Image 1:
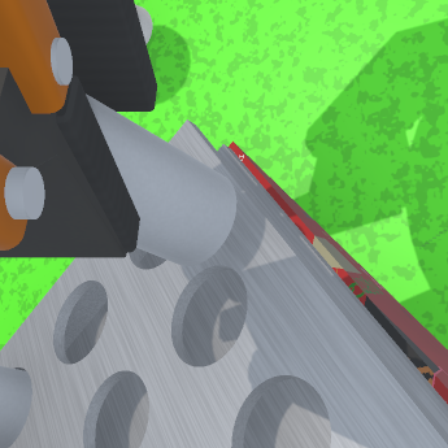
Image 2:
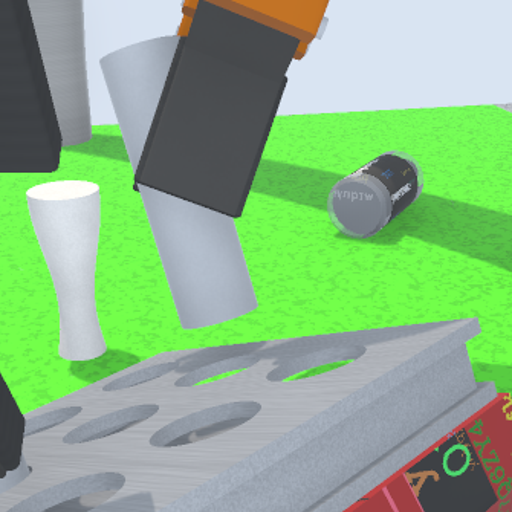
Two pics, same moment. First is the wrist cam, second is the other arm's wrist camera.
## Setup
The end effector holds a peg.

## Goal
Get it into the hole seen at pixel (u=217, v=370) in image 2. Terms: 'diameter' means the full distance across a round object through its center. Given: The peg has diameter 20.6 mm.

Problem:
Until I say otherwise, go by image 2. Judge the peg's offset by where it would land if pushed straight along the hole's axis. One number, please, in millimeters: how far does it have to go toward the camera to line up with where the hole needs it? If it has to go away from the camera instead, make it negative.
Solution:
+17.2 mm

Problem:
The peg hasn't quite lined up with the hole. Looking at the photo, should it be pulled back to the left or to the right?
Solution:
It should be pulled back to the left.

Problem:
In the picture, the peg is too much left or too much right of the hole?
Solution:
Too much right

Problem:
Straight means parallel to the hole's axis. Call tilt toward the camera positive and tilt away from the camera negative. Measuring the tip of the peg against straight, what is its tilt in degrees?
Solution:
-2°

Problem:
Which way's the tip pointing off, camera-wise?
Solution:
Away from the camera.

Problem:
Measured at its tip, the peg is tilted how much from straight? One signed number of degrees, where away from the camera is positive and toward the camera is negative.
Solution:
+2°
